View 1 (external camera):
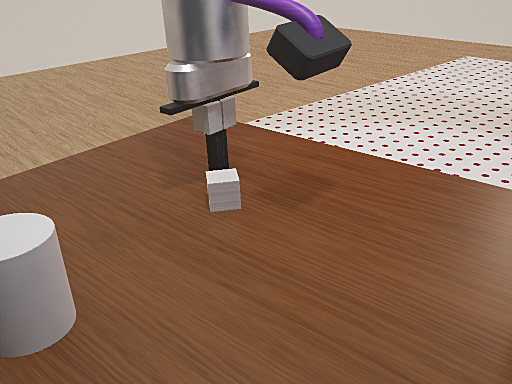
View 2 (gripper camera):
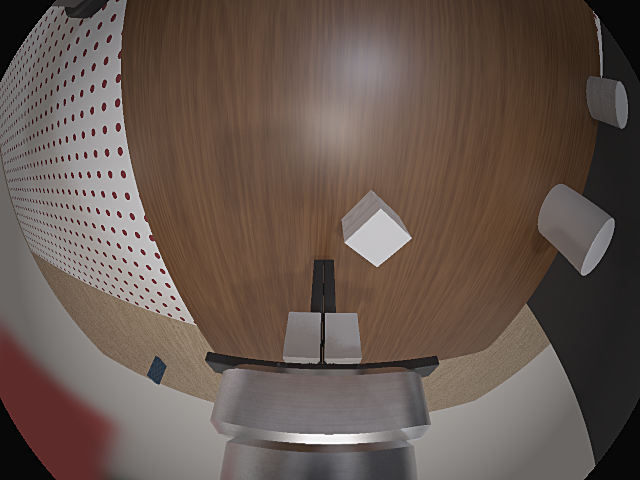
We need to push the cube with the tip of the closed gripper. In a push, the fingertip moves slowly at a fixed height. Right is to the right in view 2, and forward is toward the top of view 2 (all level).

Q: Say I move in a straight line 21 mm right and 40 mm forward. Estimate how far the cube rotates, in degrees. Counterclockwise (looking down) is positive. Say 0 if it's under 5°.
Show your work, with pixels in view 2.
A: The push goes from (323, 267) to (358, 220).
In view 2, it goes mostly up.
The center of mass is at (374, 227). Projected to the push's height, it's at (373, 223).
The push's line passes left of the center of mass.
Pushing up, left of the center of mass, turns it clockwise.
Answer: -42

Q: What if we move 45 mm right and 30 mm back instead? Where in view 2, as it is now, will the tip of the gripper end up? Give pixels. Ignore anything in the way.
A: (377, 295)
